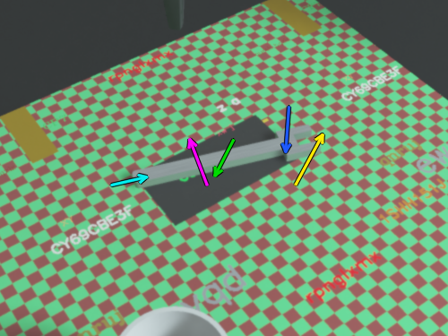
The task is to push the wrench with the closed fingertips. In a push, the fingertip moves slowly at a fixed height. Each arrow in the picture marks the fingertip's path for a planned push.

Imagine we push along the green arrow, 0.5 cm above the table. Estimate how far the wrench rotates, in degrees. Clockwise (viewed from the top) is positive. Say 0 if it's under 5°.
-12
